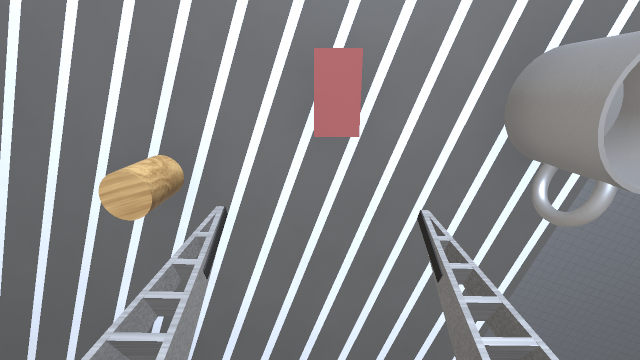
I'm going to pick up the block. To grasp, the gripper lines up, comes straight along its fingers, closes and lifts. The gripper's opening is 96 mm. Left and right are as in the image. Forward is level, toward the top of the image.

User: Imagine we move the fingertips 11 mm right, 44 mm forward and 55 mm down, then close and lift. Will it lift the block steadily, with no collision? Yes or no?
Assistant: No

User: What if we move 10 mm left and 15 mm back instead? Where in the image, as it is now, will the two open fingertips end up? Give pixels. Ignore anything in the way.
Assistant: (208, 237) and (395, 241)

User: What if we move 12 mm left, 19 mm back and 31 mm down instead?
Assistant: (224, 220) and (379, 222)
